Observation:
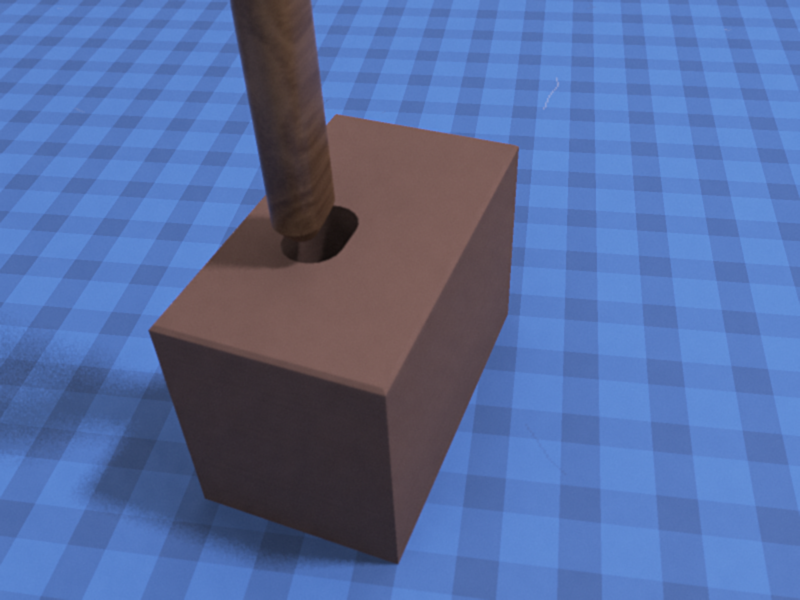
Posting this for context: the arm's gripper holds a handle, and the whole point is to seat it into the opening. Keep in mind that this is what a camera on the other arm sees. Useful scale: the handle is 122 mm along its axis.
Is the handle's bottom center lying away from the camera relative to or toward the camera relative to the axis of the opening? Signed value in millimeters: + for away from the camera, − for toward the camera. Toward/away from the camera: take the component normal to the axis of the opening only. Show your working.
Bottom at (306, 226), opening at (320, 233)
Gap along the axis ≈ 4.2 mm
Pushed straight in, it lands at (308, 243)
Its miss has a component of 8.3 px toward the camera
Scale that way ≈ 2.96 px/mm
Offset = 8.3 / 2.96 = 2.8 mm
Answer: -2.8

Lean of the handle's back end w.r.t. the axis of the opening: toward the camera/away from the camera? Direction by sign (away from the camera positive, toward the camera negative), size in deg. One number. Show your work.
Bottom at (306, 226)
30 mm back along its center line: (285, 92)
If it were straight, that would be at (287, 92)
The difference has a component of 0.4 px away from the camera
At about 2.71 px/mm, that's 0.4 / 2.71 = 0.1 mm
Its back end leans asin(0.1 / 30) = 0° that way
Answer: 0

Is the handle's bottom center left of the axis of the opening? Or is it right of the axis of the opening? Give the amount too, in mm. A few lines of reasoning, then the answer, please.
Bottom at (306, 226), opening at (320, 233)
Gap along the axis ≈ 4.2 mm
Pushed straight in, it lands at (308, 243)
Its miss has a component of 12.8 px left
Scale that way ≈ 4.85 px/mm
Offset = 12.8 / 4.85 = 2.6 mm
Answer: 2.6 mm left

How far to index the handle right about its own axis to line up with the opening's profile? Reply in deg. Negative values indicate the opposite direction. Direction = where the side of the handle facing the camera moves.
-4

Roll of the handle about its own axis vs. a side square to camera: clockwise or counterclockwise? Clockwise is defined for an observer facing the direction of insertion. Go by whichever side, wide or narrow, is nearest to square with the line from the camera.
clockwise

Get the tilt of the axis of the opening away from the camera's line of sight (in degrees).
53
